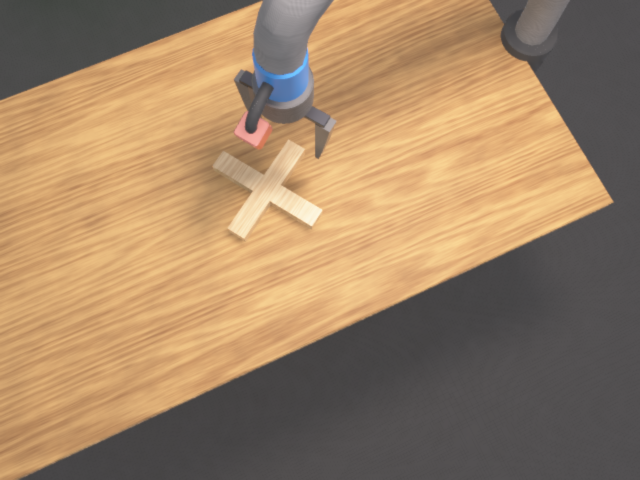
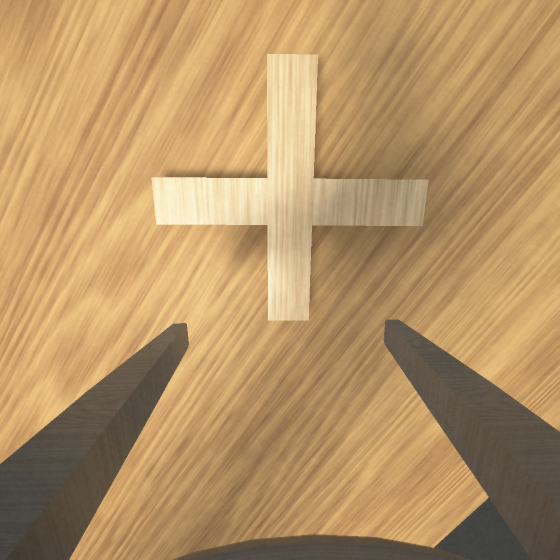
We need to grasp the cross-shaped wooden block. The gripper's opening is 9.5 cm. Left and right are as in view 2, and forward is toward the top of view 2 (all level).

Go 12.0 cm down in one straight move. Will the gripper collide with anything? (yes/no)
yes
